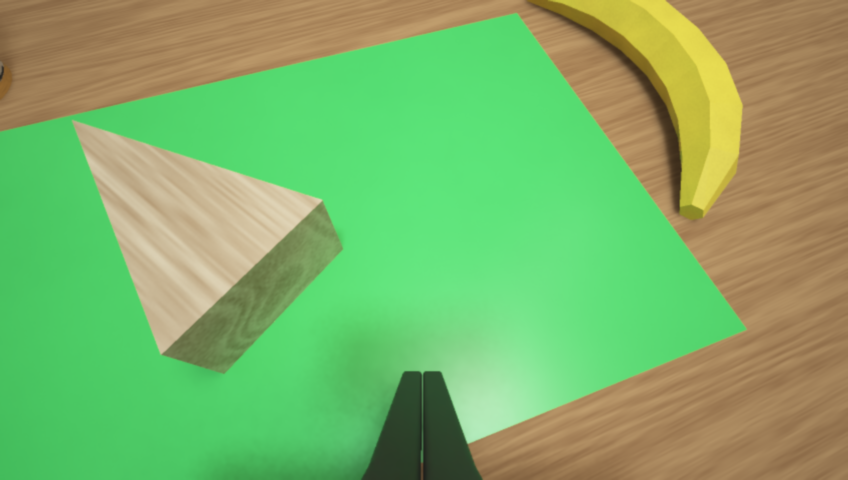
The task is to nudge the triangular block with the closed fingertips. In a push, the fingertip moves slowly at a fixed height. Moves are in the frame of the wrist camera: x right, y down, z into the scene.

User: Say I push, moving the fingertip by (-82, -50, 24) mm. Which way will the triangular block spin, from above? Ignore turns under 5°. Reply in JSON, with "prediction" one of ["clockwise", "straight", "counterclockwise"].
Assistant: {"prediction": "straight"}

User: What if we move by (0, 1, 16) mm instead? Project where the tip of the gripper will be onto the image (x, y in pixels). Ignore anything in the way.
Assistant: (422, 379)
